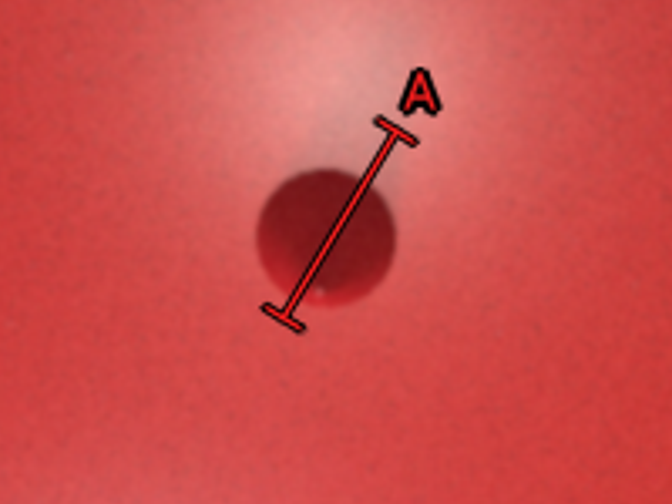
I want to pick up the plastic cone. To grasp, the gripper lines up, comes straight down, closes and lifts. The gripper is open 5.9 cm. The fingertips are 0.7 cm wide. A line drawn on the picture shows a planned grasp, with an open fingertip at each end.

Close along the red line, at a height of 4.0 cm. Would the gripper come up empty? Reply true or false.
false
